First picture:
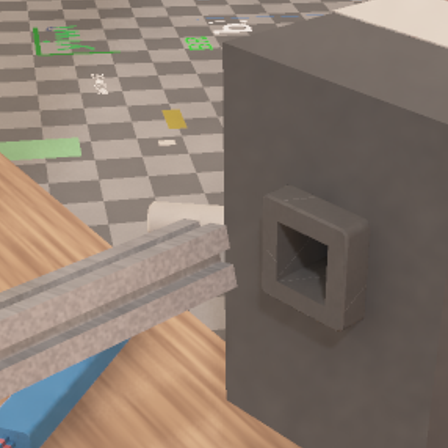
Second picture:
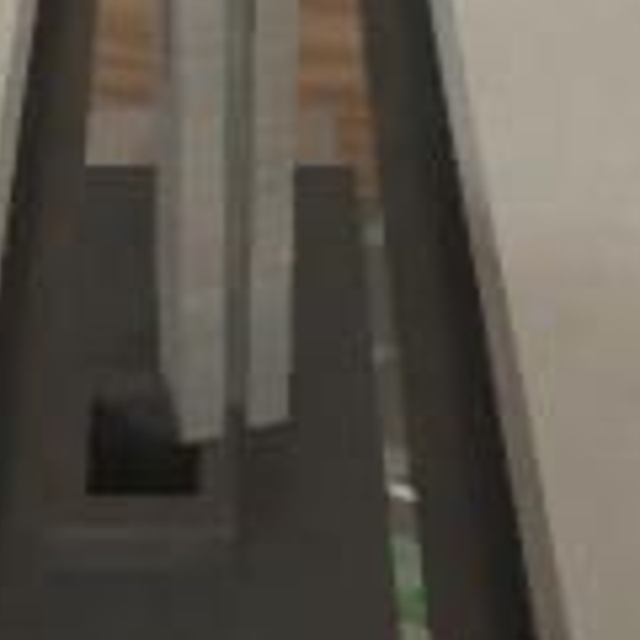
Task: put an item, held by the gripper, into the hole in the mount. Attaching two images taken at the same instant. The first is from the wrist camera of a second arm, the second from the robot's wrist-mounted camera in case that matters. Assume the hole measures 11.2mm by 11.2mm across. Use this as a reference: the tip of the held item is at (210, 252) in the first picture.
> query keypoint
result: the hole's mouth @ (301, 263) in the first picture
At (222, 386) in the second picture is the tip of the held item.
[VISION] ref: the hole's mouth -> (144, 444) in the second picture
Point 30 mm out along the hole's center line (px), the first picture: (156, 334)
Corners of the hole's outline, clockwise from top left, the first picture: (277, 221), (328, 245), (325, 306), (276, 280)
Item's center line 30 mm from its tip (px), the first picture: (47, 323)
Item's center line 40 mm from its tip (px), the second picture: (223, 55)
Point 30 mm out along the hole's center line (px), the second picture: (139, 219)
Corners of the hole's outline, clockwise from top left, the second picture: (91, 396), (200, 396), (200, 495), (84, 495)
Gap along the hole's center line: 13 mm
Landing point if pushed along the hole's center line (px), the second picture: (222, 478)
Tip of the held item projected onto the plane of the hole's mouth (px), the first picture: (267, 227)
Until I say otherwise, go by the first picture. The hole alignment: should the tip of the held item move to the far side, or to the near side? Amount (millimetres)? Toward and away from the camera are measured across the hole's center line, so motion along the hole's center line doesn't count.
Near side, 4 mm
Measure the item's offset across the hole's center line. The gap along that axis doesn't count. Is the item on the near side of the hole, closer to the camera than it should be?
No
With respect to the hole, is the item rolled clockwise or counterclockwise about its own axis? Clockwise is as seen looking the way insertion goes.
Counterclockwise
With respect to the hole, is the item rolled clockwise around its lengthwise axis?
No
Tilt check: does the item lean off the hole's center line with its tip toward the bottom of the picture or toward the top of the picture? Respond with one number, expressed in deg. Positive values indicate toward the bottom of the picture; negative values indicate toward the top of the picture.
0
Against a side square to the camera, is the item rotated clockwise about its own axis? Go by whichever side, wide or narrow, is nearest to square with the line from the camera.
Yes
